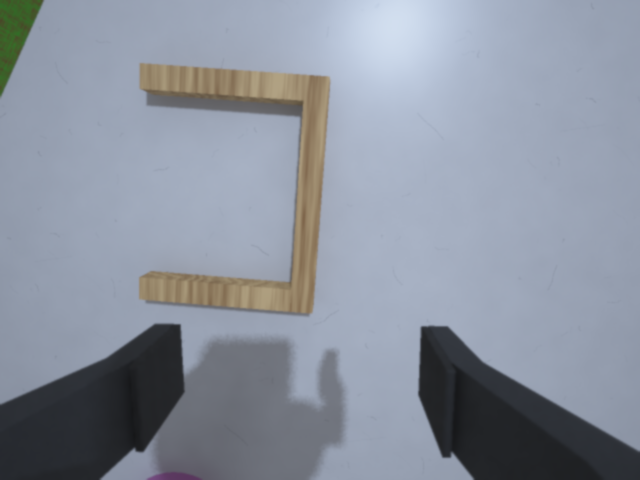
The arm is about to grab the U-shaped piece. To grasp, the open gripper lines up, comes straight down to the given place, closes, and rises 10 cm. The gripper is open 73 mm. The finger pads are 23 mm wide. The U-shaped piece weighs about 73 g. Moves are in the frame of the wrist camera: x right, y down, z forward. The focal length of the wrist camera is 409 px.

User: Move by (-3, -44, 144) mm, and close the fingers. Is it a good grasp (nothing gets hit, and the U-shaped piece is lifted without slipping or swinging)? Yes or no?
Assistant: No
